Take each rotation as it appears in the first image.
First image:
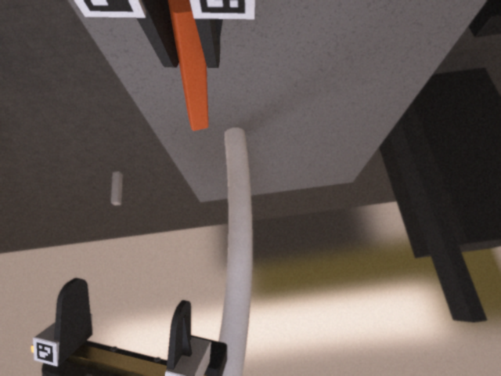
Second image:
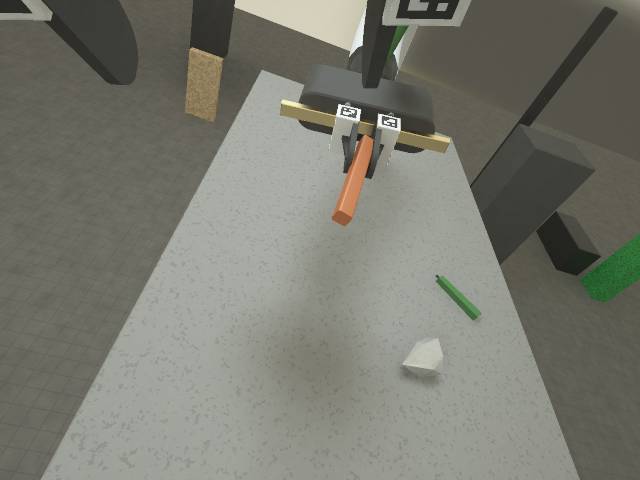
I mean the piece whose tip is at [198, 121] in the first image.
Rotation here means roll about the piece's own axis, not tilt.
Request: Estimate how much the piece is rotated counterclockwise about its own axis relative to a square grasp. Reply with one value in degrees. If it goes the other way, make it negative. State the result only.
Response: +17
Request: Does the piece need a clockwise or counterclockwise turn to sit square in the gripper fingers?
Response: clockwise
